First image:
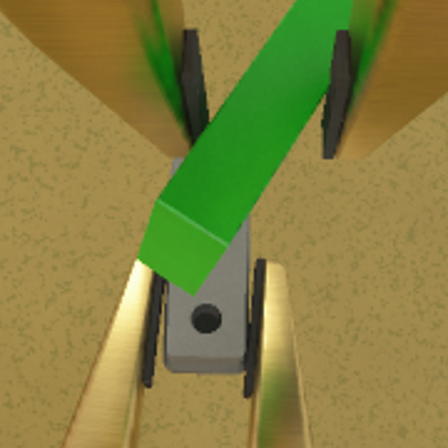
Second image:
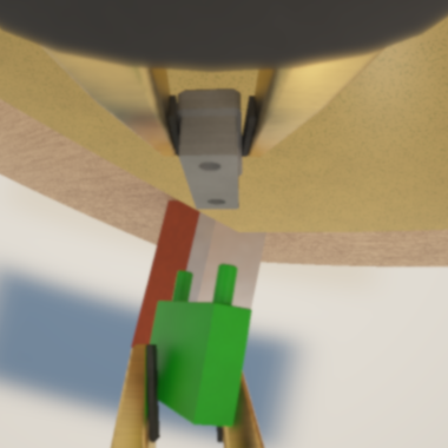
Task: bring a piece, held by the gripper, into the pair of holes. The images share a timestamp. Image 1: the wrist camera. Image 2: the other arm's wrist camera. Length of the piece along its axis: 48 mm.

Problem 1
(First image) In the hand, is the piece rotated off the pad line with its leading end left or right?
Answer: Left

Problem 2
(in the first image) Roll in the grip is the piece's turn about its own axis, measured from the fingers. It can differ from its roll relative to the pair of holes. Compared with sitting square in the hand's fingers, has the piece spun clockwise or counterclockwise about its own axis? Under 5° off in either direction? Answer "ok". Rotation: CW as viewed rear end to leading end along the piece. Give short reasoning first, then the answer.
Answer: Across its leading end, its midline runs from (211,184) to (236,199)
Square in the fingers, that would run from (209,190) to (238,193)
So it's rolled about 30° clockwise
Final answer: Clockwise

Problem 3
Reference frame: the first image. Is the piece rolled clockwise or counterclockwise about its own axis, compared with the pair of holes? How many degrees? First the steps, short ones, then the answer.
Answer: Across its leading end, its midline runs from (211,184) to (236,199)
Matched to the pair of holes, that would run from (209,190) to (238,193)
So it's rolled about 30° clockwise
Final answer: 30° clockwise

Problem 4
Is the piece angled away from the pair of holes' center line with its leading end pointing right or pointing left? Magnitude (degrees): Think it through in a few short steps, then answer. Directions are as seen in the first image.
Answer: Leading end at (224,192)
30 mm back along its center line: (254,137)
If it were straight, that would be at (228,137)
The difference has a component of 25.8 px right
At about 5.85 px/mm, that's 25.8 / 5.85 = 4.4 mm
Its rear end leans asin(4.4 / 30) = 8° that way, so its leading end points left
Final answer: 8° left

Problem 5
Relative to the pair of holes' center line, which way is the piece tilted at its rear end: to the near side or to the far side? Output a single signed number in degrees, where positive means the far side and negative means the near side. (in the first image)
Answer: +1

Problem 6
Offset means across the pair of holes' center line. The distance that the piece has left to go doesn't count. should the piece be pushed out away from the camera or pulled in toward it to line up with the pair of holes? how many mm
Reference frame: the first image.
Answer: pulled in toward the camera, 3.7 mm

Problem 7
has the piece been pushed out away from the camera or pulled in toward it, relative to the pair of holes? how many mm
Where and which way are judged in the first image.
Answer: pushed out away from the camera, 3.7 mm
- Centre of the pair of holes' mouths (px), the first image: (208,244)
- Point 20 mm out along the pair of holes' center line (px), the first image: (209,220)
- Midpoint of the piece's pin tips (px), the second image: (204,268)
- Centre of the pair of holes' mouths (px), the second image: (213,186)
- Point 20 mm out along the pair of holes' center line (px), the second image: (212,241)
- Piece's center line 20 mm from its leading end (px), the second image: (194,326)
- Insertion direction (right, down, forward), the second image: [0.02, -0.91, 0.41]
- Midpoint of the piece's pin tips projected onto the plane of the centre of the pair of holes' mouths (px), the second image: (206,190)
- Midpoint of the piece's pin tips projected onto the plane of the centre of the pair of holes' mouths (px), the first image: (220,230)

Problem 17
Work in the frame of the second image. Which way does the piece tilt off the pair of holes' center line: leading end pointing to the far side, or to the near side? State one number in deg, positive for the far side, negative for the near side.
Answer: -1
